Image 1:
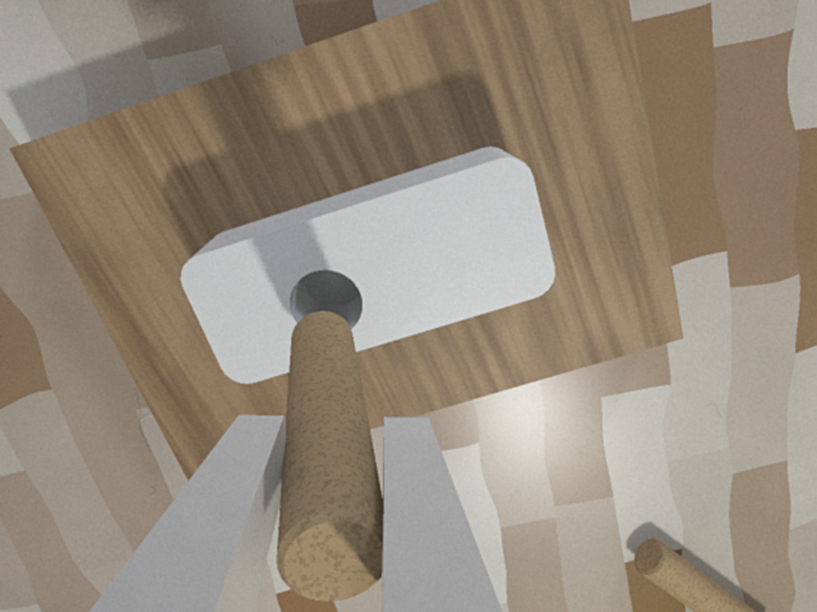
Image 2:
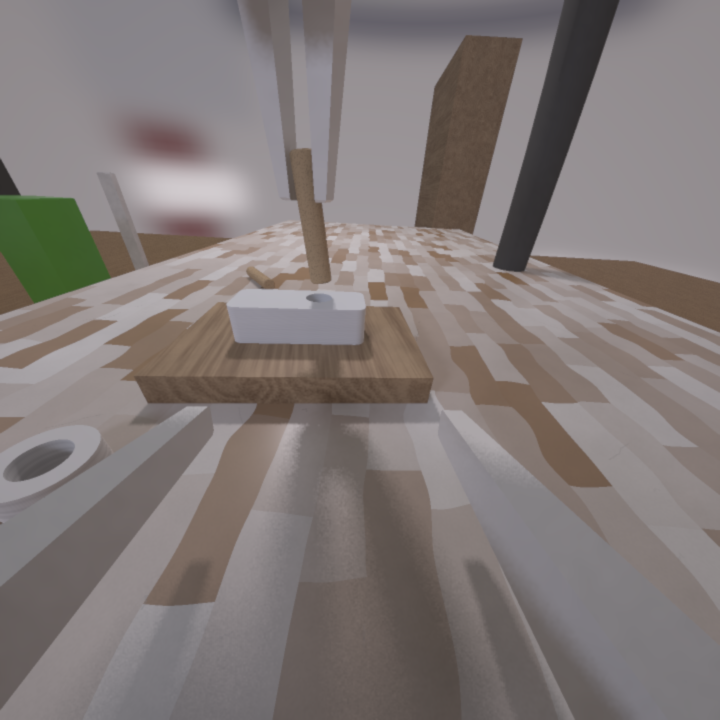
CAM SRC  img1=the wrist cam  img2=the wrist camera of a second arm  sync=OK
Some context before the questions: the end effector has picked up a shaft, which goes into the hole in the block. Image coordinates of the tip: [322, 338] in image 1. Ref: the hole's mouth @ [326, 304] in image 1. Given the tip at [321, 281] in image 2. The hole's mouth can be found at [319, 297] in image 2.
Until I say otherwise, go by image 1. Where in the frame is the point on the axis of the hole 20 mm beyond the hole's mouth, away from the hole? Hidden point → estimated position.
[317, 337]

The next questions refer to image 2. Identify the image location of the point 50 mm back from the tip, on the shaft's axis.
[308, 193]

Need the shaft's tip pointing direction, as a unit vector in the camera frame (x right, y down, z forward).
[0.07, 0.85, 0.52]

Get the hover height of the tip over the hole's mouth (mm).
9.5 mm

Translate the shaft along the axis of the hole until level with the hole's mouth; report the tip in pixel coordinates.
[321, 295]

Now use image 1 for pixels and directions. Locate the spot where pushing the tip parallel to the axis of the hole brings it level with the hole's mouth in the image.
[326, 322]

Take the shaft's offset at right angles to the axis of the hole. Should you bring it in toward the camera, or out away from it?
In toward the camera

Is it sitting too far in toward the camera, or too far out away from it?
Too far out away from it

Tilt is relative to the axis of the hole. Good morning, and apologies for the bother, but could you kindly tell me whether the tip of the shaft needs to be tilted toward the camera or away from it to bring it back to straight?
Toward

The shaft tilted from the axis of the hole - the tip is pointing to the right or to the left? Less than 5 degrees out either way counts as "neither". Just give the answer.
Left

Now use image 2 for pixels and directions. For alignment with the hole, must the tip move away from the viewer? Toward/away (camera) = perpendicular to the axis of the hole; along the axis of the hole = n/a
No

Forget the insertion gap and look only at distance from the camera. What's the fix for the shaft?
Move it toward the camera.
